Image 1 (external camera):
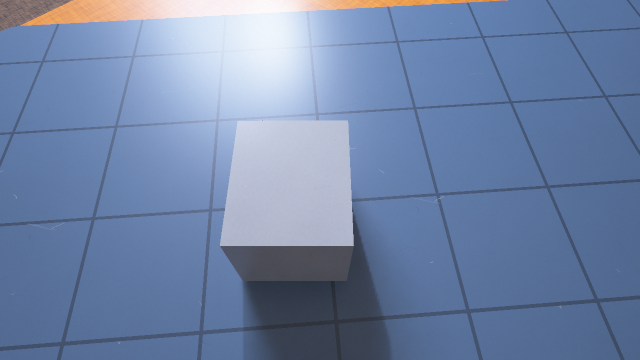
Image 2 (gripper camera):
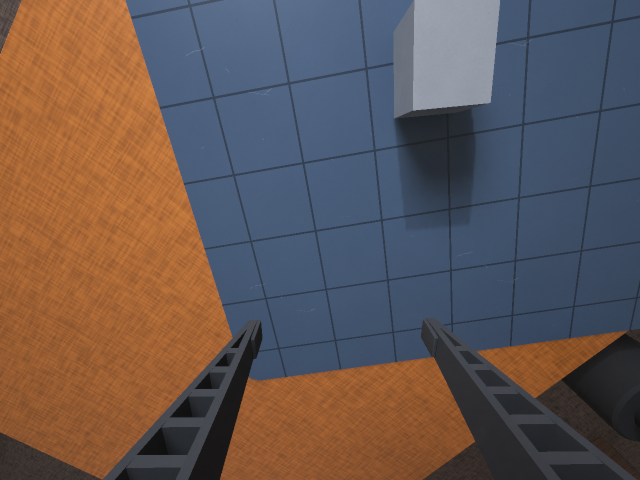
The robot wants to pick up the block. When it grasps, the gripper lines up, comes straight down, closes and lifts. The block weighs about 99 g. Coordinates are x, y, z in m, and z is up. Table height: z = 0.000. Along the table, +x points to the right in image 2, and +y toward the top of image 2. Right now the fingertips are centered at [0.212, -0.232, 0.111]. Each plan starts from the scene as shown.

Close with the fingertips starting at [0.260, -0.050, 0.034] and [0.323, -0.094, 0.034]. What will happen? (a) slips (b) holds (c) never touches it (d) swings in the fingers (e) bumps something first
a

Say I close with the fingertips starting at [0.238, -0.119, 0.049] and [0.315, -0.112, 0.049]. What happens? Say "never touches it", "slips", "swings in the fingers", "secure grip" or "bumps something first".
never touches it

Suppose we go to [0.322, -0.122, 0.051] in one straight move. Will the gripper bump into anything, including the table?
No

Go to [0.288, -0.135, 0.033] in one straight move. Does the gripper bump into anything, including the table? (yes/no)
no

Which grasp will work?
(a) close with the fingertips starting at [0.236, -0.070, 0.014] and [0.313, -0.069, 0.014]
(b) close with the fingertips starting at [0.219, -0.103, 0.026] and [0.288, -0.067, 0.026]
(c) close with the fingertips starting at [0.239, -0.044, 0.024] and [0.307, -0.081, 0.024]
(a)

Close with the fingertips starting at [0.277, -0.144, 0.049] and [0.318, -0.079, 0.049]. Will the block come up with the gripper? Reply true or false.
false

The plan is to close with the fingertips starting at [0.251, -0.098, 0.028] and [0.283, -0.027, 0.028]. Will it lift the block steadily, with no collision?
No

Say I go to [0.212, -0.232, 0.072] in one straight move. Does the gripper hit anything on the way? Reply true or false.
false

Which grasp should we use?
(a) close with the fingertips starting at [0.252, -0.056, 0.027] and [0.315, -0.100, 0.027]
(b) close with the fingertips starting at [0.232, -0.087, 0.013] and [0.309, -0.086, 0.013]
(b)

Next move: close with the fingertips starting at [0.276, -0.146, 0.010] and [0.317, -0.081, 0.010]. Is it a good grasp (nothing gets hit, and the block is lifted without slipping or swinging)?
No
